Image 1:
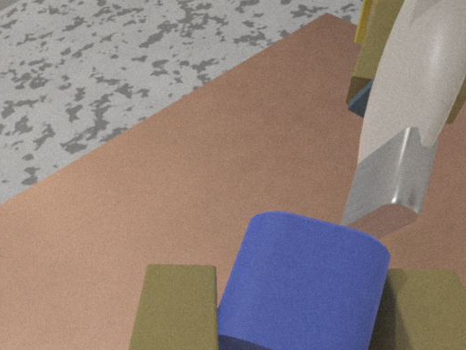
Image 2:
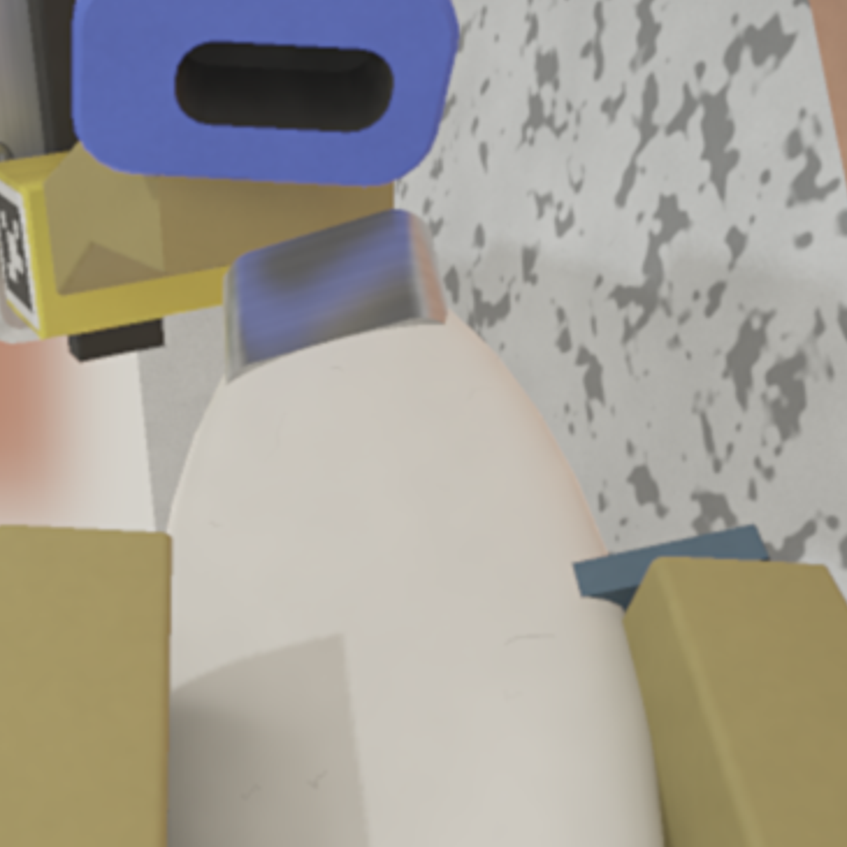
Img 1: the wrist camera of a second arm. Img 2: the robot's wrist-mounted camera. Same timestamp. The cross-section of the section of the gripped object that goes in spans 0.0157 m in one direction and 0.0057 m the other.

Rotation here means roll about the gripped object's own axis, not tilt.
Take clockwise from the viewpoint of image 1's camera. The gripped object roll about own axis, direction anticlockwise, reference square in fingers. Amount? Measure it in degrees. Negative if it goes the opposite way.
-24
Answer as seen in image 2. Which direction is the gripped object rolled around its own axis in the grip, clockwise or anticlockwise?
anticlockwise
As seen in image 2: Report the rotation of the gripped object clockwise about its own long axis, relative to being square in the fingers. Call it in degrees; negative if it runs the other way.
-24
